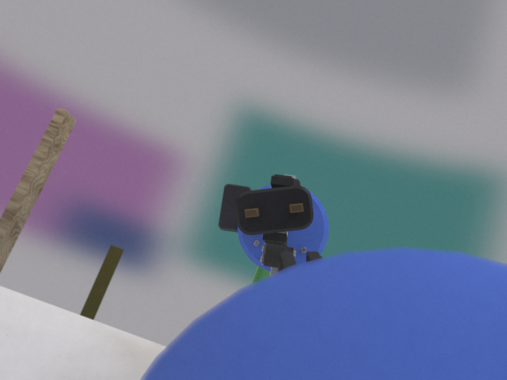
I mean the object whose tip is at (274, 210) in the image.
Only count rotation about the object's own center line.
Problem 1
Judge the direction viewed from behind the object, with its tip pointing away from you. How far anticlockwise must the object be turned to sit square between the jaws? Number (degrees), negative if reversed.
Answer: +14.2
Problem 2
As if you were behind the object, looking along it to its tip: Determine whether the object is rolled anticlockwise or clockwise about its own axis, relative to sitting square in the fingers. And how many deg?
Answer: clockwise, 14.2 deg
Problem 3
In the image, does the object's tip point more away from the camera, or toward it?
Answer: toward
